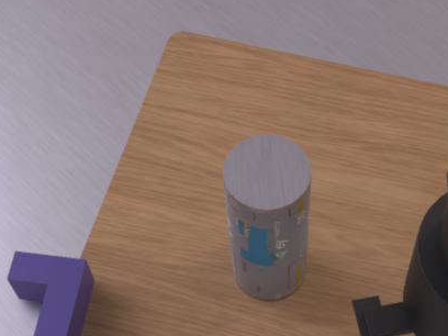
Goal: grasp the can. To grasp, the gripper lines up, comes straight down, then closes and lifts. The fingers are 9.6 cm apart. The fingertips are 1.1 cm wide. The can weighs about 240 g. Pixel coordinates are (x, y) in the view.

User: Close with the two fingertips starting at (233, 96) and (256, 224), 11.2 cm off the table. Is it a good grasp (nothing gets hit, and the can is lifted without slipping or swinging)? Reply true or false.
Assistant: false
